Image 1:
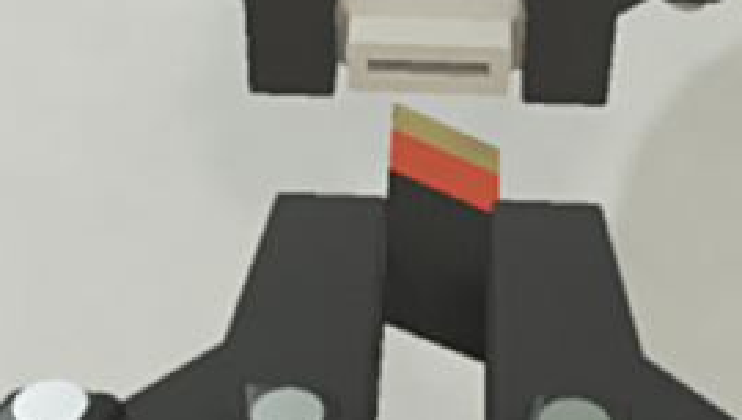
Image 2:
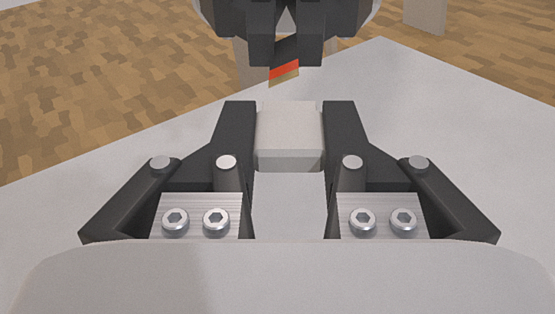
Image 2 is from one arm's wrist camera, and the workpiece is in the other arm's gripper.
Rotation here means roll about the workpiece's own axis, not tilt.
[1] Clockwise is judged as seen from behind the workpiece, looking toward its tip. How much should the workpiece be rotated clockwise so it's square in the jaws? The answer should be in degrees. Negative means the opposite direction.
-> -26
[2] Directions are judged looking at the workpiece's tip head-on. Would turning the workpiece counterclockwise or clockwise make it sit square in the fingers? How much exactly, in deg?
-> 26 deg clockwise
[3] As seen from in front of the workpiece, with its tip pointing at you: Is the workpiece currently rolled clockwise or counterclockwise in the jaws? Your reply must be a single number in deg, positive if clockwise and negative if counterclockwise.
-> -26
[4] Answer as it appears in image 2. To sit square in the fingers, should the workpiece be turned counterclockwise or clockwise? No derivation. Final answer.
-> Clockwise
